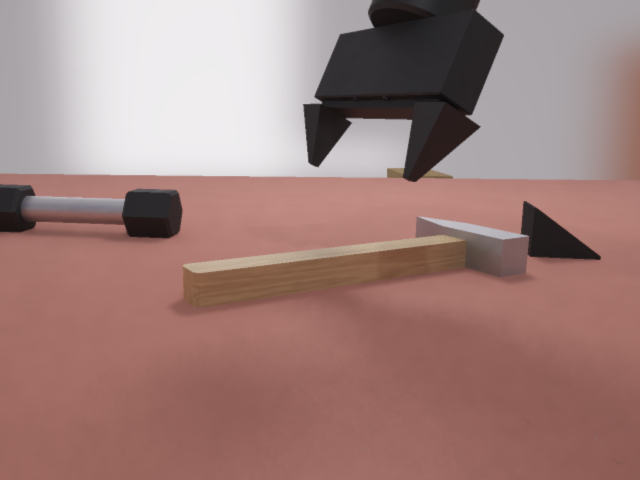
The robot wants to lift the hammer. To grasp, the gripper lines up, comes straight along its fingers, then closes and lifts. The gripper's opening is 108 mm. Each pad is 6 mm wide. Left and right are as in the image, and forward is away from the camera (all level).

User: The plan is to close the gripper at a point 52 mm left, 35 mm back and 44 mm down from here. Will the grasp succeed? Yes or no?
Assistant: No
